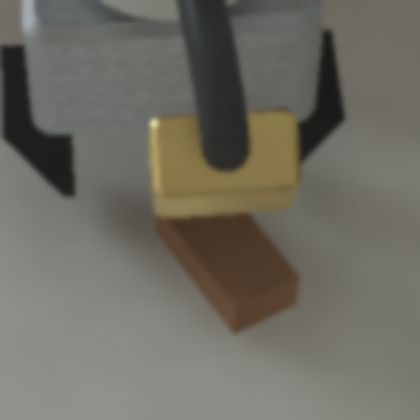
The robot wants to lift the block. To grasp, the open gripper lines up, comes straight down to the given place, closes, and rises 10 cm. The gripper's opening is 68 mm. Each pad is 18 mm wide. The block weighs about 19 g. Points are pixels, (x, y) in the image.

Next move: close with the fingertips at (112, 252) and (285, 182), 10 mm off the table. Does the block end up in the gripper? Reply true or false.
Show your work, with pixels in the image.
Way in: clear.
The fingers overlap it by 6 mm from their tips.
Width at the pads: 26 mm
Once gripped, the pads press on it head-on.
Weight: about 19 g
Center of mass: (225, 253), 18 mm horizontally from the middle of where it's gripped
The pads can hold that.
Answer: true
